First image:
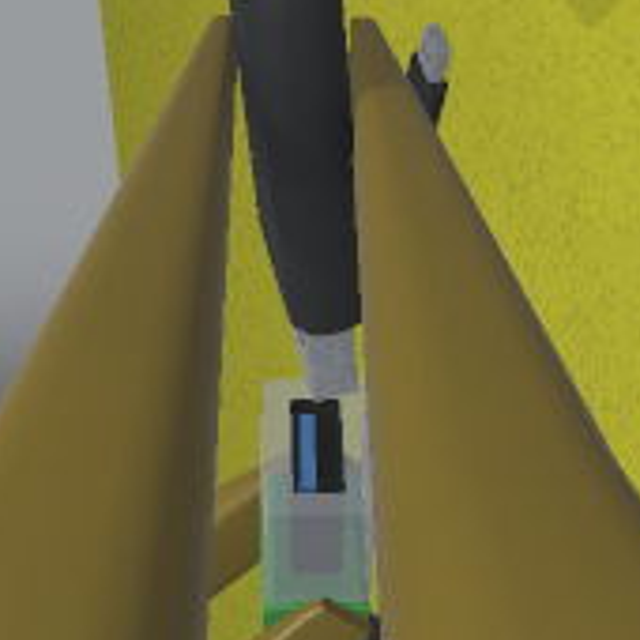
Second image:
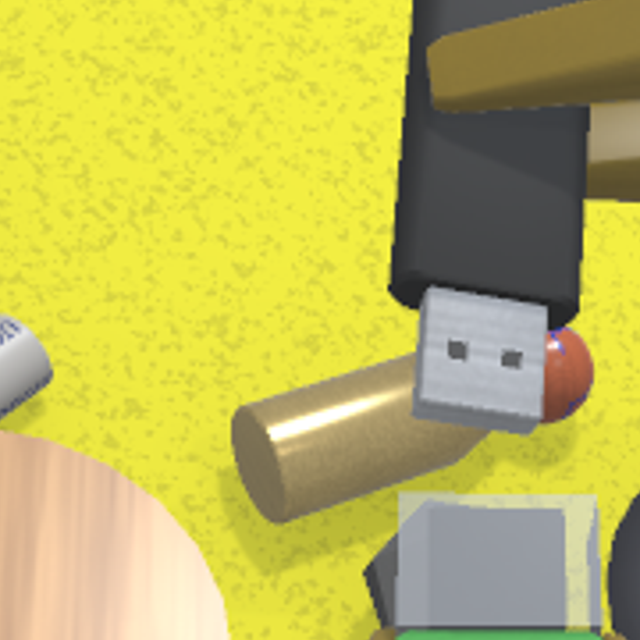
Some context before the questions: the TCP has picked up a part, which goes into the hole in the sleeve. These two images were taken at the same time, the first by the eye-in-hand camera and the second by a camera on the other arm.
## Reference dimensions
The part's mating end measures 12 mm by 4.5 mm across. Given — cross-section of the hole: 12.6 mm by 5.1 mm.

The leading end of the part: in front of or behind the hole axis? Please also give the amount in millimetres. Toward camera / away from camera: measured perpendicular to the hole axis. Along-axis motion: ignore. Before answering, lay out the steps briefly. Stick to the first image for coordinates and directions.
The first image: tip at [322, 352], hole at [317, 444]
The second image: tip at [475, 419], hole at [495, 520]
Let g be the gap along the axis, d the offset away from the first image's camera, and s the offset to the right in the first image
s ≈ 0.2 mm
In the first image it looks 8.7 mm out along the axis: 0.68 g + 0.73 d = 8.7
In the second image it looks -1.8 mm across the axis (right is positive): -1.0 d + 0.01 s = -1.8
Solving: g = 10.9 mm, d = 1.8 mm
So: behind, 1.8 mm
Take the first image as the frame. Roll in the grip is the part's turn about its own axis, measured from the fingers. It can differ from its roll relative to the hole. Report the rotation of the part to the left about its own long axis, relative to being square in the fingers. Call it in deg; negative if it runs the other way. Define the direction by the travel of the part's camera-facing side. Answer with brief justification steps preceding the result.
Across its tip, its midline runs from [299, 357] to [345, 347]
Square in the fingers, that would run from [299, 353] to [345, 351]
So it's rolled about 13° to the right
So: -13
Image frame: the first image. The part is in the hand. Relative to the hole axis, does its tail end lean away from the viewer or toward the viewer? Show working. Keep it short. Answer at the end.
If it were straight, the part would be seen about 46° from end-on
It's seen about 42° from end-on
Its tail end leans 46 - 42 = 4° toward the viewer, so its tip points away from the viewer
So: toward
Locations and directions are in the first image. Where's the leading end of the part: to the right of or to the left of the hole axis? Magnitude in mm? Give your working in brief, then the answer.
Tip at [322, 352], hole at [317, 444]
Gap along the axis ≈ 10.9 mm
Pushed straight in, it lands at [319, 431]
Its miss has a component of 1.5 px to the right
Scale that way ≈ 10.04 px/mm
Offset = 1.5 / 10.04 = 0.1 mm
So: right, 0.1 mm
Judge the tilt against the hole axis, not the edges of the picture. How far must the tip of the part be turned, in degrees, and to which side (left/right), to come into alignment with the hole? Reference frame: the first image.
6 degrees, left
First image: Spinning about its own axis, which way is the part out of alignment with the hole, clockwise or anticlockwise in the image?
It's out anticlockwise.
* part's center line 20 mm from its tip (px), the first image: [305, 202]
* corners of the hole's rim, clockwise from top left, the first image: [290, 398], [340, 398], [346, 492], [293, 493]
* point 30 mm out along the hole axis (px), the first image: [325, 211]
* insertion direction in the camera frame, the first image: [-0.03, 0.80, 0.59]
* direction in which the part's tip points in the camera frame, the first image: [0.07, 0.76, 0.65]
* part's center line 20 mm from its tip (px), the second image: [488, 232]
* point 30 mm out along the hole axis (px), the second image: [492, 249]
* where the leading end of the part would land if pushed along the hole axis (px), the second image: [476, 521]
